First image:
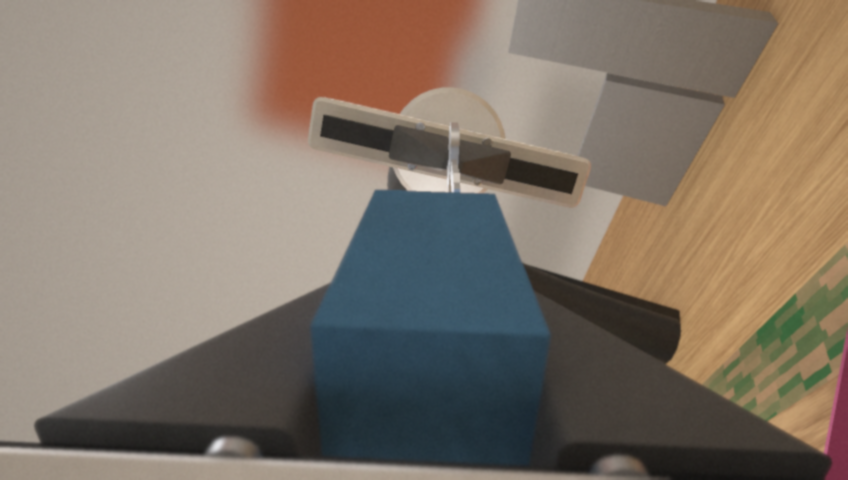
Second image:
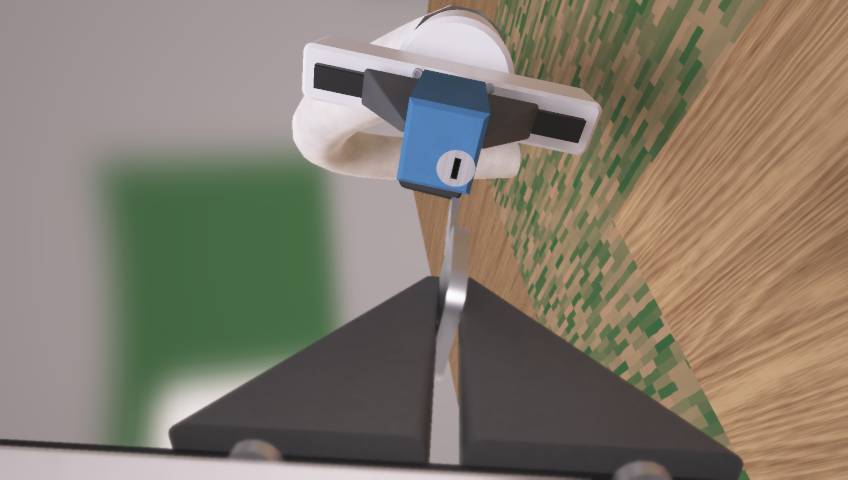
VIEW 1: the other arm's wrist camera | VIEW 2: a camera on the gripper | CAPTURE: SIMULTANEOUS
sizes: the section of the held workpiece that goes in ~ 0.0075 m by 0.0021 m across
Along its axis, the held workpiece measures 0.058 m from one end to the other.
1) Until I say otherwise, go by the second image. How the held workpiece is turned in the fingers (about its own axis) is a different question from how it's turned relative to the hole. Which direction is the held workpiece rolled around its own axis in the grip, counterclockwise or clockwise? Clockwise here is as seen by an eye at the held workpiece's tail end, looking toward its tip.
Clockwise
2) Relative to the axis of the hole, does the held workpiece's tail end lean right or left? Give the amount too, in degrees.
0°
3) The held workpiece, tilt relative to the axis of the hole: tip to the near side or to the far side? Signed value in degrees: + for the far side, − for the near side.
0
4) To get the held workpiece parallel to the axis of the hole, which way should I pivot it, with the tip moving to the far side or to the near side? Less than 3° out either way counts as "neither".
neither
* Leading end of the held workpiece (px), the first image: [456, 192]
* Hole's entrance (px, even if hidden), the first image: [460, 228]
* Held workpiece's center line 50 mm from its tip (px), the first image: [452, 156]
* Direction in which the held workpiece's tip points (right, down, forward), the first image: [-0.03, 0.39, -0.92]
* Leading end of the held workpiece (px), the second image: [453, 204]
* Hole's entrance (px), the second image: [455, 168]
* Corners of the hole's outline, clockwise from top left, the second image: [454, 157], [461, 158], [456, 179], [450, 178]
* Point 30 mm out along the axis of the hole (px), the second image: [453, 206]
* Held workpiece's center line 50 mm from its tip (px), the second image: [445, 317]
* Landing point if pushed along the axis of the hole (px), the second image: [456, 168]
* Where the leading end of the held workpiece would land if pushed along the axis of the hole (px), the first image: [461, 228]
